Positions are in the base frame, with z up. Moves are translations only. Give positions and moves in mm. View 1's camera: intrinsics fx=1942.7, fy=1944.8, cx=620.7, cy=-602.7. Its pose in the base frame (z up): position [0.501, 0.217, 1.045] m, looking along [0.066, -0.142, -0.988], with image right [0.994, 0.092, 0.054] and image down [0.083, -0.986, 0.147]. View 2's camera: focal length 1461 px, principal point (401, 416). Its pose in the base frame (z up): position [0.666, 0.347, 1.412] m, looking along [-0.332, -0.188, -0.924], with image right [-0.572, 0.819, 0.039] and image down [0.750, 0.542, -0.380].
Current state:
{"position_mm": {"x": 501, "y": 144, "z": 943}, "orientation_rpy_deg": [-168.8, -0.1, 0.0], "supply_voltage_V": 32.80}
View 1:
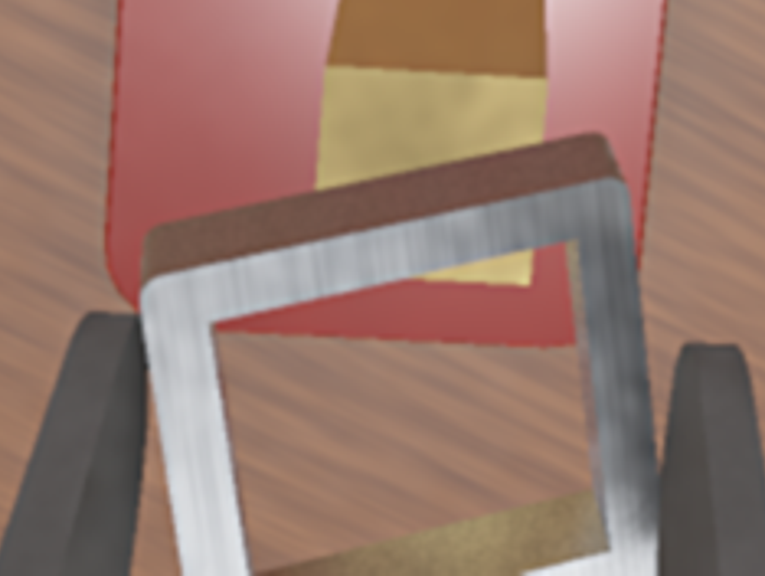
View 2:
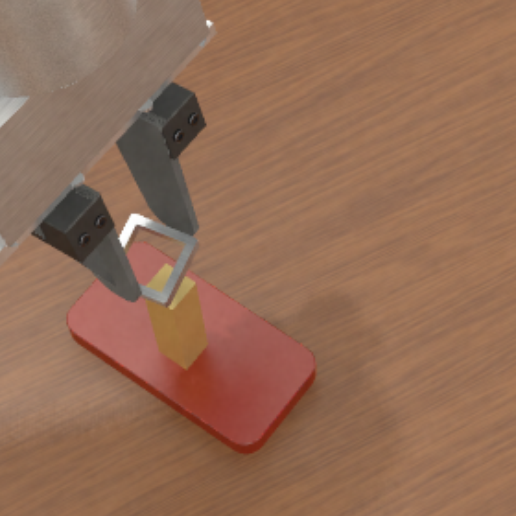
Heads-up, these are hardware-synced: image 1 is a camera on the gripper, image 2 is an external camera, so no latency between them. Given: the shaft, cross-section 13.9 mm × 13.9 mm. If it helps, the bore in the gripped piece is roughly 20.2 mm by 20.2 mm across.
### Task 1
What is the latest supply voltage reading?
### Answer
32.80 V
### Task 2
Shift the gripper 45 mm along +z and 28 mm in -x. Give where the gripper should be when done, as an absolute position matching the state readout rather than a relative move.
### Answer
{"x": 473, "y": 144, "z": 988}
